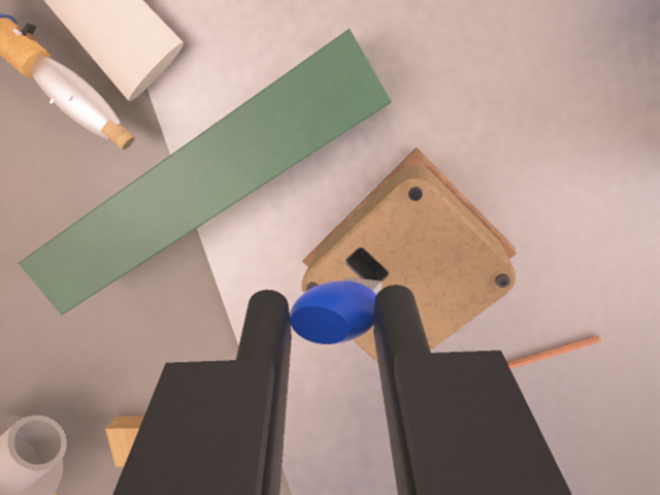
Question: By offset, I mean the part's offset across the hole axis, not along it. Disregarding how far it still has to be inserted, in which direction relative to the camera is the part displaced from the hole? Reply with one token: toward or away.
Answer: away
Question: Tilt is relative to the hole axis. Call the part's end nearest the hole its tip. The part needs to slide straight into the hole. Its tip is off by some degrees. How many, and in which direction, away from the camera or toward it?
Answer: 9 degrees, away from the camera.
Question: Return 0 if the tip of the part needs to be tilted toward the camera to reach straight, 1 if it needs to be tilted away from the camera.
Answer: 0
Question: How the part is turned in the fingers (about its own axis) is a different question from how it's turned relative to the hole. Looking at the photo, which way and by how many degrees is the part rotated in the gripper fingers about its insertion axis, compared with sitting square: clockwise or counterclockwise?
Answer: clockwise, 4°
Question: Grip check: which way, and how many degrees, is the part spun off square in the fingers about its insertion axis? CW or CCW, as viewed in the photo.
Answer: CW 4°
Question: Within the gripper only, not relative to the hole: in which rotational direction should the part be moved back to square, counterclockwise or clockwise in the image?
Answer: Counterclockwise
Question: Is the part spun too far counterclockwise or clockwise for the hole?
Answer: Counterclockwise
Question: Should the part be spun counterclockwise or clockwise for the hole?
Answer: Clockwise
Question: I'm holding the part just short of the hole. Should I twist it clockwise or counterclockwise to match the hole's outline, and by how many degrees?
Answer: Clockwise, 44 degrees.
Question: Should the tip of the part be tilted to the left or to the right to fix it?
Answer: The tip should be tilted to the left.
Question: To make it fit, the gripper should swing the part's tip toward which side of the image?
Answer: Left
